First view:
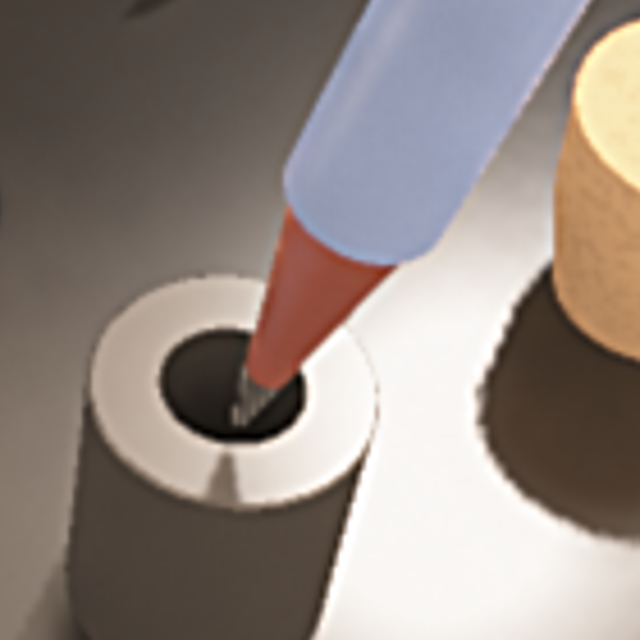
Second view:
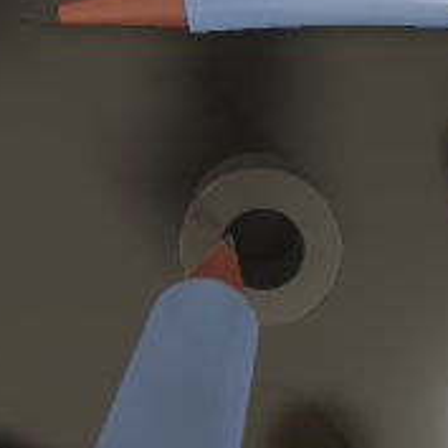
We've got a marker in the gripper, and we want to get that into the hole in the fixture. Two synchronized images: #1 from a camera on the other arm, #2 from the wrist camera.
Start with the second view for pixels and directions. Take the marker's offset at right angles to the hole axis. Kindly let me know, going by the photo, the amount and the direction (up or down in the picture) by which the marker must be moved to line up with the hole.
Down, 2.1 mm
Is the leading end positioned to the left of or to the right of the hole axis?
Left
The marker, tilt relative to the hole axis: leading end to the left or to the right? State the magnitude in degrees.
5° right
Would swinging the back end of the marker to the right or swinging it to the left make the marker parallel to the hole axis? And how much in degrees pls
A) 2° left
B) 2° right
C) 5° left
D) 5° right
D
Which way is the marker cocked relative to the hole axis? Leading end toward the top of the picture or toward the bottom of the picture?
Up
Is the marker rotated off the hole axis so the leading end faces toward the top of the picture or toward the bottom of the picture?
Up
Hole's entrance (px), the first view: [233, 385]
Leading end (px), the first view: [239, 419]
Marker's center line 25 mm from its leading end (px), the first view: [332, 254]
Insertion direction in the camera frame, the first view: [0.01, 0.62, 0.79]
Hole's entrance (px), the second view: [262, 249]
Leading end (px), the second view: [228, 238]
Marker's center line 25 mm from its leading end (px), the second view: [210, 302]
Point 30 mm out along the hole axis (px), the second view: [270, 294]
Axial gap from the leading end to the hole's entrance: 2.9 mm
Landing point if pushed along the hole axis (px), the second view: [228, 235]
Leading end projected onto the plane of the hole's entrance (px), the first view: [235, 437]
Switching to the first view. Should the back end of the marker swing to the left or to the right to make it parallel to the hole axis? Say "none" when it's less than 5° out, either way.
Left
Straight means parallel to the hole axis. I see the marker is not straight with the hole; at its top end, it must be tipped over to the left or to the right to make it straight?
It must be tipped to the left.
